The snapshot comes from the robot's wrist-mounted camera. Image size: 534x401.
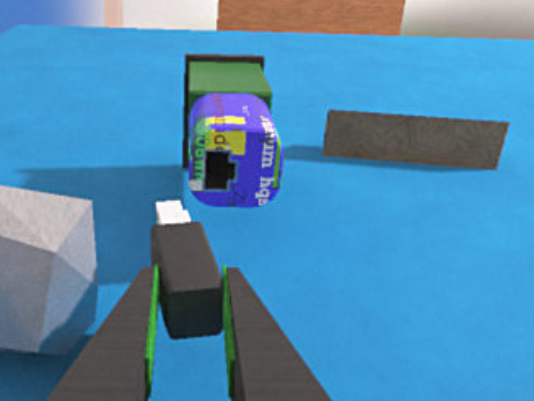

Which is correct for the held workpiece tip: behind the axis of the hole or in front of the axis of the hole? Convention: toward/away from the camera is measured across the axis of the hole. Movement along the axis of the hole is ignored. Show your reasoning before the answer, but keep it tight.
Tip at (167, 218), hole at (216, 170)
Gap along the axis ≈ 20.1 mm
Pushed straight in, it lands at (170, 192)
Its miss has a component of 21.9 px away from the viewer
Scale that way ≈ 3.01 px/mm
Offset = 21.9 / 3.01 = 7.3 mm
So: Behind

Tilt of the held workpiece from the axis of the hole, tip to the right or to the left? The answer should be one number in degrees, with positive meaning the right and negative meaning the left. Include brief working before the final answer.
Tip at (167, 218)
30 mm back along its center line: (185, 277)
If it were straight, that would be at (163, 268)
The difference has a component of 21.4 px to the right
At about 3.98 px/mm, that's 21.4 / 3.98 = 5.4 mm
Its rear end leans asin(5.4 / 30) = 10° that way, so its tip points to the left
So: -10

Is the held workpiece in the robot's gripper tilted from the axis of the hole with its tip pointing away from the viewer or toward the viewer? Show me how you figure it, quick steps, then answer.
Tip at (167, 218)
30 mm back along its center line: (185, 277)
If it were straight, that would be at (163, 268)
The difference has a component of 10.7 px away from the viewer
At about 3.49 px/mm, that's 10.7 / 3.49 = 3.1 mm
Its rear end leans asin(3.1 / 30) = 6° that way, so its tip points toward the viewer
So: Toward

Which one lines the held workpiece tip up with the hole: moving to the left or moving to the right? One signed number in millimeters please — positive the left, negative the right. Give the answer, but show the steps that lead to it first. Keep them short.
Tip at (167, 218), hole at (216, 170)
Gap along the axis ≈ 20.1 mm
Pushed straight in, it lands at (170, 192)
Its miss has a component of 46.4 px to the left
Scale that way ≈ 3.17 px/mm
Offset = 46.4 / 3.17 = 14.6 mm
So: -14.6

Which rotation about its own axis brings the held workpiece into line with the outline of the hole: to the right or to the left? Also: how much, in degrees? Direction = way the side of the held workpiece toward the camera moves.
1° right

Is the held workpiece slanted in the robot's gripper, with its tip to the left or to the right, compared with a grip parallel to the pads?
Left

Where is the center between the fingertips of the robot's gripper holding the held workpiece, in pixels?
(190, 281)

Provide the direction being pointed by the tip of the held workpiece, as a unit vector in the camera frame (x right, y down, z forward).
[-0.16, -0.57, 0.80]

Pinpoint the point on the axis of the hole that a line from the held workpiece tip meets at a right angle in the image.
(218, 195)
